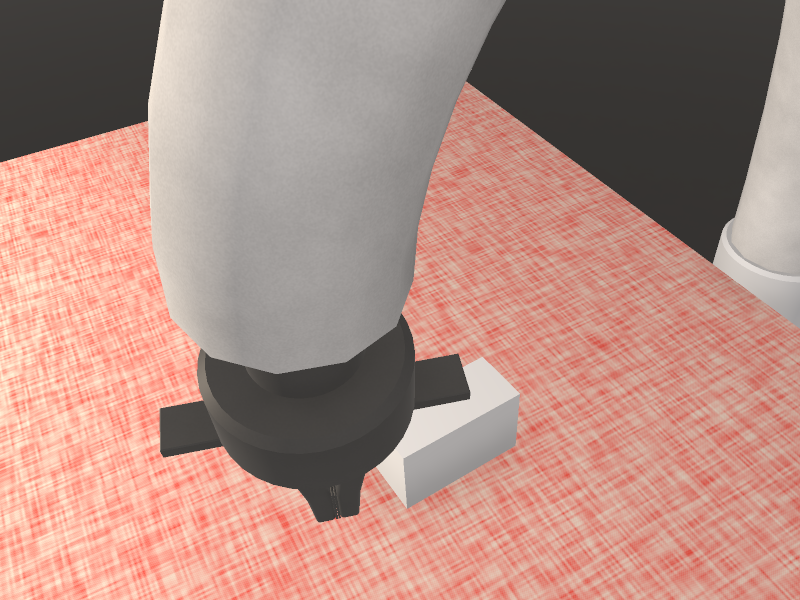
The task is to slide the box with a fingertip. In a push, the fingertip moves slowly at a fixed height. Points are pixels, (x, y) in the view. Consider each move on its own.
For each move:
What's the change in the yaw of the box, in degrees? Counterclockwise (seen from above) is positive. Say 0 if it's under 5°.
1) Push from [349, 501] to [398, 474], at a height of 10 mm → 0
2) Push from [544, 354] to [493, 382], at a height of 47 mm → 0
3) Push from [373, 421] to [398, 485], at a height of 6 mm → 44
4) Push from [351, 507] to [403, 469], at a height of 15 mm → 0
